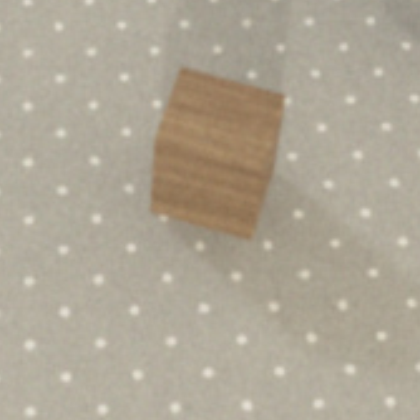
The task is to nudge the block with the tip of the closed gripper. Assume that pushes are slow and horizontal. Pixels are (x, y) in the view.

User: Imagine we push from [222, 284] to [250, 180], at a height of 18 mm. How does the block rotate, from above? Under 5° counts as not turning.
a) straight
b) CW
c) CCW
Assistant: c
